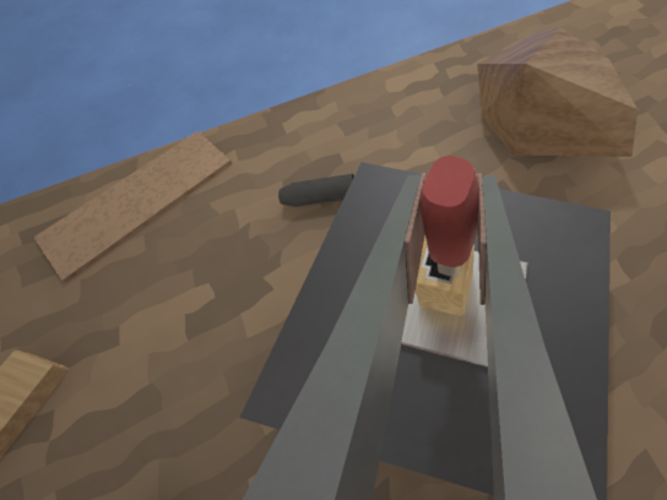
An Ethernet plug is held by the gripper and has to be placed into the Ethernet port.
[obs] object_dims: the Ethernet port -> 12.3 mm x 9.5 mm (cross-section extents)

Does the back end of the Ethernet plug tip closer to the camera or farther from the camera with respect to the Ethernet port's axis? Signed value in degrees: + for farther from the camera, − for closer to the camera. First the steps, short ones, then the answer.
If it were straight, the Ethernet plug would be seen about 22° from end-on
It's seen about 22° from end-on
Its back end leans 22 - 22 = 0°
Final answer: 0
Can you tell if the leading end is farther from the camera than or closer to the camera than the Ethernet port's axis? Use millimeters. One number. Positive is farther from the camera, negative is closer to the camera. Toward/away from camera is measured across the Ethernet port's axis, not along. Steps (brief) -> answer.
Leading end at (454,259), Ethernet port at (443,261)
Gap along the axis ≈ 2.6 mm
Pushed straight in, it lands at (454,262)
Its miss has a component of 2.4 px closer to the camera
Scale that way ≈ 2.86 px/mm
Offset = 2.4 / 2.86 = 0.8 mm
Final answer: -0.8
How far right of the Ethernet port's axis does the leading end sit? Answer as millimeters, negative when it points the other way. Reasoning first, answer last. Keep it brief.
Leading end at (454,259), Ethernet port at (443,261)
Gap along the axis ≈ 2.6 mm
Pushed straight in, it lands at (454,262)
Its miss has a component of 10.5 px right
Scale that way ≈ 2.96 px/mm
Offset = 10.5 / 2.96 = 3.5 mm
Final answer: 3.5
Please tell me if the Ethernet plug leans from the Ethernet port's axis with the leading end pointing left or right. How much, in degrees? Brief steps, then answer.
Leading end at (454,259)
30 mm back along its center line: (451,217)
If it were straight, that would be at (451,217)
The difference has a component of 0.0 px left
At about 3.63 px/mm, that's 0.0 / 3.63 = 0.0 mm
Its back end leans asin(0.0 / 30) = 0° that way
Final answer: 0°
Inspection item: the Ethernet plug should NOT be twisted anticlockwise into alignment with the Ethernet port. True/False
False
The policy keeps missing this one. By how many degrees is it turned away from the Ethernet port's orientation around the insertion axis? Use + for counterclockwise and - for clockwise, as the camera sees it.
-5°
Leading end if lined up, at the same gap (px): (443,258)
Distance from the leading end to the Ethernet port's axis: 3.7 mm
